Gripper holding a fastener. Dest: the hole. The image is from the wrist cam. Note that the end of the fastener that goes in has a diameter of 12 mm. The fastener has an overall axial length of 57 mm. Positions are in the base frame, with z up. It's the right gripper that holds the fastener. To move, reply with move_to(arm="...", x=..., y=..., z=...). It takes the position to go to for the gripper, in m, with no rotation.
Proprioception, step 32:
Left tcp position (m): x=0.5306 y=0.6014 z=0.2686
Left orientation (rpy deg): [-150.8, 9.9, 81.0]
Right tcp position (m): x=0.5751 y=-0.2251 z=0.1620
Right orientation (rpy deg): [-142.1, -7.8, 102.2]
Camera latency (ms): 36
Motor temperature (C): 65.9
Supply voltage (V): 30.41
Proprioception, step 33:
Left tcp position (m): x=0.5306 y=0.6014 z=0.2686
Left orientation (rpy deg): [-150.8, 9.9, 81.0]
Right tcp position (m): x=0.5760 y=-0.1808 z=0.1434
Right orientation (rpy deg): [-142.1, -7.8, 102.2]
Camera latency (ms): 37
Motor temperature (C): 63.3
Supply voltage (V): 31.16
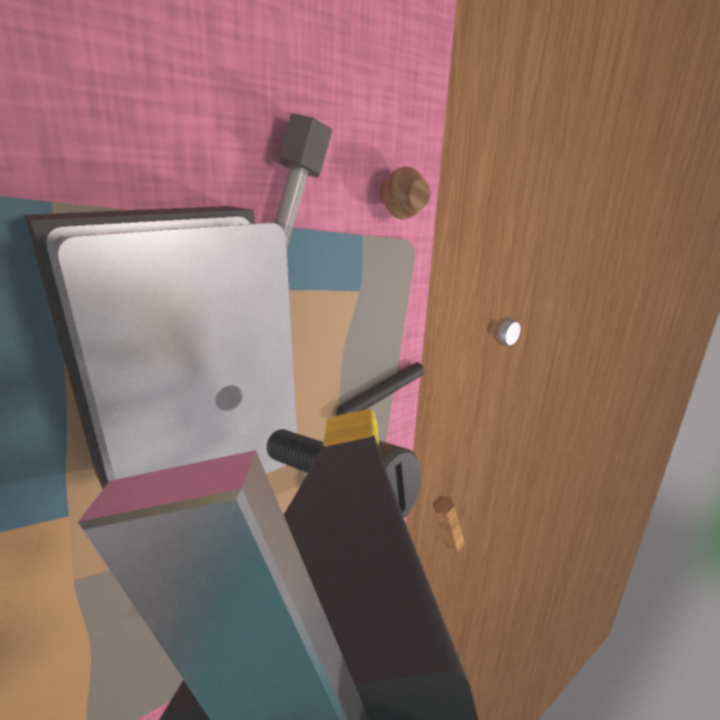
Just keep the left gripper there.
move_to(arm="left", x=0.5306, y=0.6014, z=0.2686)

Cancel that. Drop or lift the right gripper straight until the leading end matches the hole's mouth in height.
move_to(arm="right", x=0.5760, y=-0.1808, z=0.0979)
